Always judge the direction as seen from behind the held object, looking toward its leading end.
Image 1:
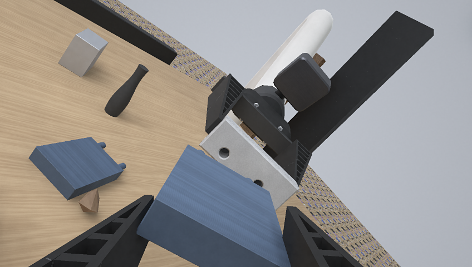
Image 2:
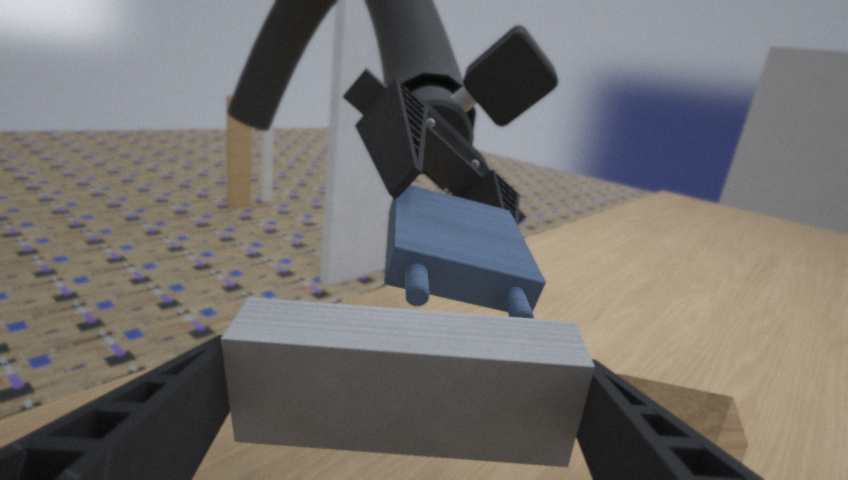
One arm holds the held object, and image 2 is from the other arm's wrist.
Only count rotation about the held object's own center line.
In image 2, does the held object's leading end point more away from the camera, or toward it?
toward
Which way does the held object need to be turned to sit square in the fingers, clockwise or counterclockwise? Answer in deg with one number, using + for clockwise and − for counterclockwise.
-27
